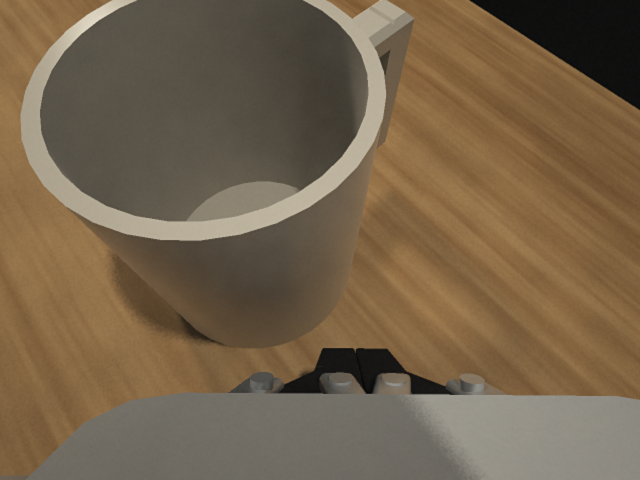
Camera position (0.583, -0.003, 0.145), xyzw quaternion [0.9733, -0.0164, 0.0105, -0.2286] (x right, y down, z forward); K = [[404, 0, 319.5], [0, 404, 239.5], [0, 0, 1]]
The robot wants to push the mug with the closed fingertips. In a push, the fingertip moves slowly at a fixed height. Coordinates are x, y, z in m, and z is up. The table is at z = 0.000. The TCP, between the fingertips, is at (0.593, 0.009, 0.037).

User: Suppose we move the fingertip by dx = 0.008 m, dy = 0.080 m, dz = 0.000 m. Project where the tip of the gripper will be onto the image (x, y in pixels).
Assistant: (361, 138)

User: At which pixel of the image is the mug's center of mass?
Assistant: (260, 194)

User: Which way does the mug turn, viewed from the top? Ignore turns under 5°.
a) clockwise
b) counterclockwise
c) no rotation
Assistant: b
